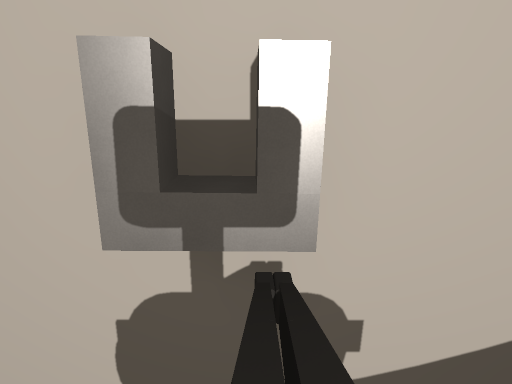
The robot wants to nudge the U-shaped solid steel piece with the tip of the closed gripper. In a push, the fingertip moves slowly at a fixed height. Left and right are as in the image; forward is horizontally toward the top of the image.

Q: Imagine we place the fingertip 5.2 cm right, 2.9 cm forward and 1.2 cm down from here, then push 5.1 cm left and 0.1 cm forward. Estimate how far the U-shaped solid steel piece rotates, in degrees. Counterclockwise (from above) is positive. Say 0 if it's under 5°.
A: -10
